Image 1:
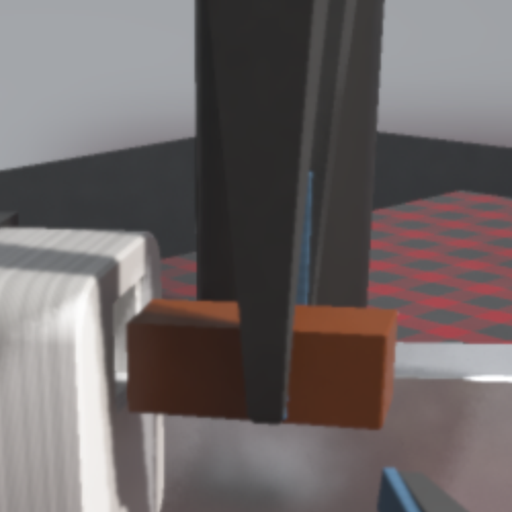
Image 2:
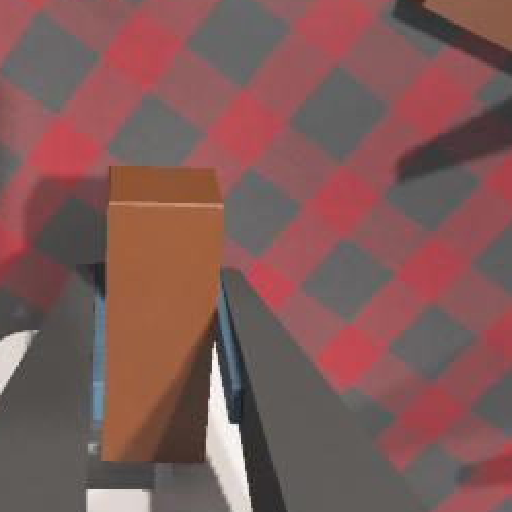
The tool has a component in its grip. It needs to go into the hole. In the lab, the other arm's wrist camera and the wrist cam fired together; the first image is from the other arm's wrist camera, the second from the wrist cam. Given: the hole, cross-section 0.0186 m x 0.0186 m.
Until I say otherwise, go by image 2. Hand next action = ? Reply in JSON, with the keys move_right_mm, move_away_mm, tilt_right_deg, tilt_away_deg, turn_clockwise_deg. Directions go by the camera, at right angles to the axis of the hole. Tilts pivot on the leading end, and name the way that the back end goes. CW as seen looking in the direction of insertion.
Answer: {"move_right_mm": -7.4, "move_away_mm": -0.1, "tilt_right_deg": 0, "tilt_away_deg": 0, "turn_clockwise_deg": -1}
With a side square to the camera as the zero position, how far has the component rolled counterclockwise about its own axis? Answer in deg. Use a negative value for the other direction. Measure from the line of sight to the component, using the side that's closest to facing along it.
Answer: 3
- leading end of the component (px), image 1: (138, 354)
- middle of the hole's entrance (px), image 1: (131, 343)
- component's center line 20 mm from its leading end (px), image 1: (244, 360)
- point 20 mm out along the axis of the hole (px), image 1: (233, 348)
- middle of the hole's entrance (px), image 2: (107, 451)
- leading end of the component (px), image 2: (151, 435)
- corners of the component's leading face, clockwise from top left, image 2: (104, 409), (194, 411), (201, 463), (103, 461)
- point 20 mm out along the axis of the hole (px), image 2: (110, 351)
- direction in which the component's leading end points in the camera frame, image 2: [-0.03, 0.89, 0.45]
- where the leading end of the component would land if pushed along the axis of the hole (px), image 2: (150, 453)
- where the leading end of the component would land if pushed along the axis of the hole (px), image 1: (120, 353)
